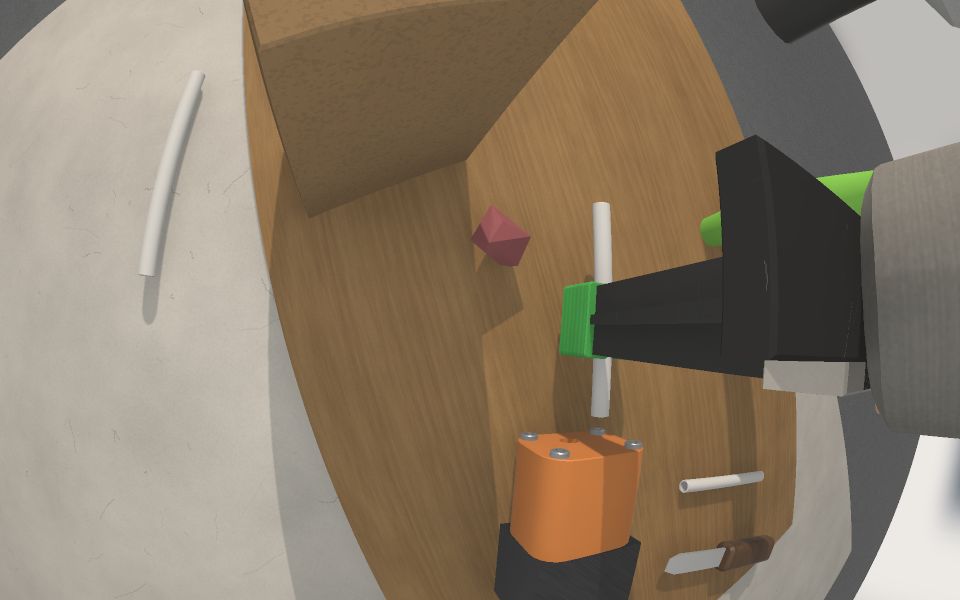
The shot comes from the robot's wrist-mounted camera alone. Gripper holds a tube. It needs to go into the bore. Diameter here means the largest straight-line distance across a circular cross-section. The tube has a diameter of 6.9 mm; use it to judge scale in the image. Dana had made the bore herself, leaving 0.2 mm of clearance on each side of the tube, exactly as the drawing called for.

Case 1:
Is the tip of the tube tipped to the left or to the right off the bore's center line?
Right
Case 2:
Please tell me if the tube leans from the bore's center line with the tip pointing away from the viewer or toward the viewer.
Away
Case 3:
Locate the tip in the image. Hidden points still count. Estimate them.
(599, 415)
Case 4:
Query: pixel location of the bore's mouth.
(568, 440)
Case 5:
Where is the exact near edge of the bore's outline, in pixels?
(568, 443)
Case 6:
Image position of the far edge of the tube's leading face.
(599, 413)
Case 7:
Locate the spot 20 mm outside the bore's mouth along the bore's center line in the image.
(573, 388)
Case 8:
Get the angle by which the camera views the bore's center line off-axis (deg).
76°
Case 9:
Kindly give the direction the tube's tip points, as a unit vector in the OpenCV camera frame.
[-0.02, 1.00, -0.07]
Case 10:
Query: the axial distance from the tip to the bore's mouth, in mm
9.9 mm
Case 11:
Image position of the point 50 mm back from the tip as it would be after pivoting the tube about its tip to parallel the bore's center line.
(607, 282)
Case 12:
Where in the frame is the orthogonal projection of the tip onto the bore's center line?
(571, 415)
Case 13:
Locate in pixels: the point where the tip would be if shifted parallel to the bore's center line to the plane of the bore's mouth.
(597, 440)
